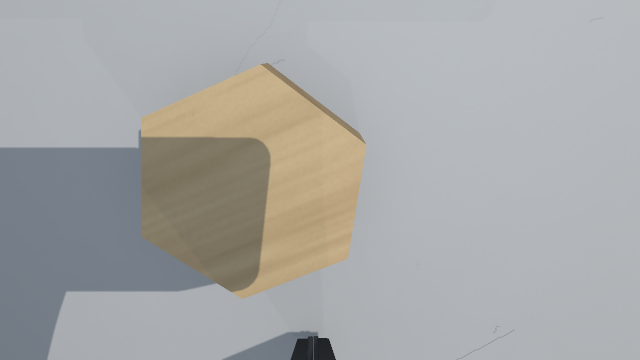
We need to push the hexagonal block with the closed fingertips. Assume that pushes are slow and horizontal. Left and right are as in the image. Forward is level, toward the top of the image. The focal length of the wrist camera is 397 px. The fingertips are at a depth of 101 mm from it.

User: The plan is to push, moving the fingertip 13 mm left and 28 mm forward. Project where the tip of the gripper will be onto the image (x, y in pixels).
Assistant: (255, 251)

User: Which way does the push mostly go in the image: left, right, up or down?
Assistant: up

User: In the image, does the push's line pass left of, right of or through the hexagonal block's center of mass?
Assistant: Left of it

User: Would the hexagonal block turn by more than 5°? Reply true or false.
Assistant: true
